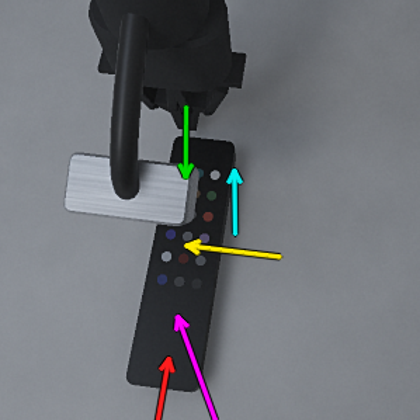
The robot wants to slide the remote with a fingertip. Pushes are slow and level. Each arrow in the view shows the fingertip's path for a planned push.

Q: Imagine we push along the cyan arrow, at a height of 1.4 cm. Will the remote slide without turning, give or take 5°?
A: Yes.
